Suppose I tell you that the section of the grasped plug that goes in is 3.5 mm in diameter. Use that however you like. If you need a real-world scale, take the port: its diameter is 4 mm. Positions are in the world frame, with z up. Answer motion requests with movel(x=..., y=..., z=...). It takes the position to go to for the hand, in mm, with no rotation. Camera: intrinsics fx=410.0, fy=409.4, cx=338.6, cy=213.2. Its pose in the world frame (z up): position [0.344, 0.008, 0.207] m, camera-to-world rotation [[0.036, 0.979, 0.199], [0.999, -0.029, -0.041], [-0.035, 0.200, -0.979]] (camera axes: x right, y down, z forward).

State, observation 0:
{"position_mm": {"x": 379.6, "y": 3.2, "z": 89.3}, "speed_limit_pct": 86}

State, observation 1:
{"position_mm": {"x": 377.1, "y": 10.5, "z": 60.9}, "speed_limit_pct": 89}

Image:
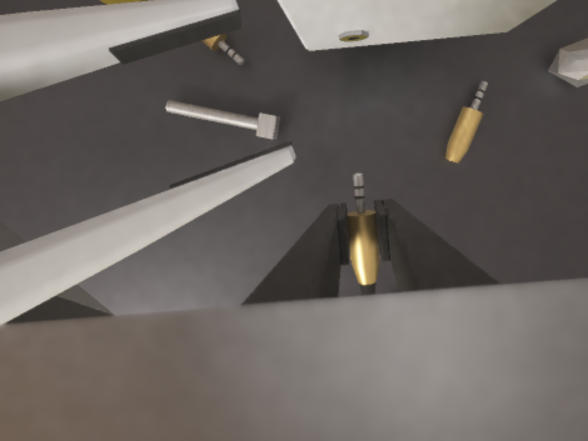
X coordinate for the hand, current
377.1

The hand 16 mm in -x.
movel(x=361.1, y=10.5, z=60.9)
